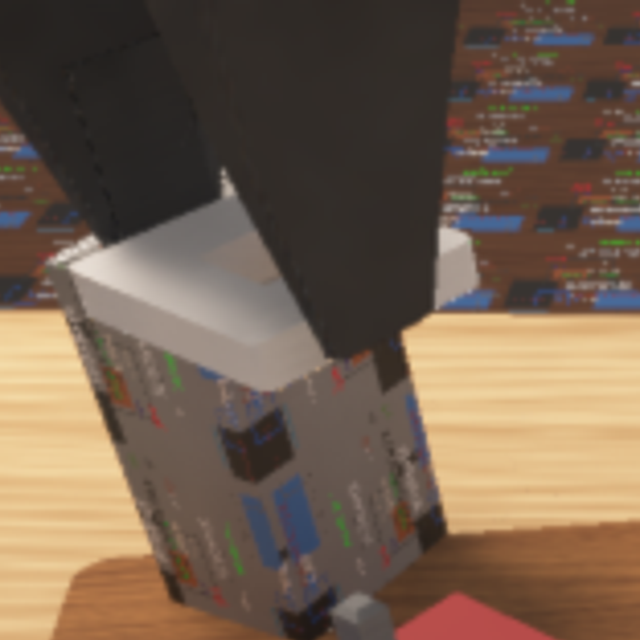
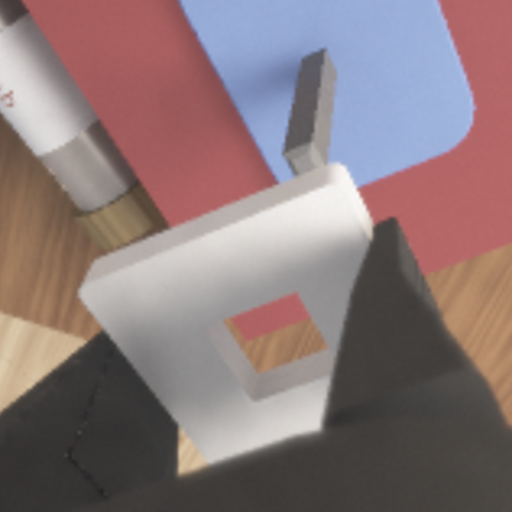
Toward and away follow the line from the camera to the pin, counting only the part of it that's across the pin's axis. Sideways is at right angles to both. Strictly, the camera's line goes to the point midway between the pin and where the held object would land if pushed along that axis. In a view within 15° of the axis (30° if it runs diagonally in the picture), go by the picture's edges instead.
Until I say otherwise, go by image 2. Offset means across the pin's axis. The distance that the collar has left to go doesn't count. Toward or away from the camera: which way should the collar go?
Toward the camera
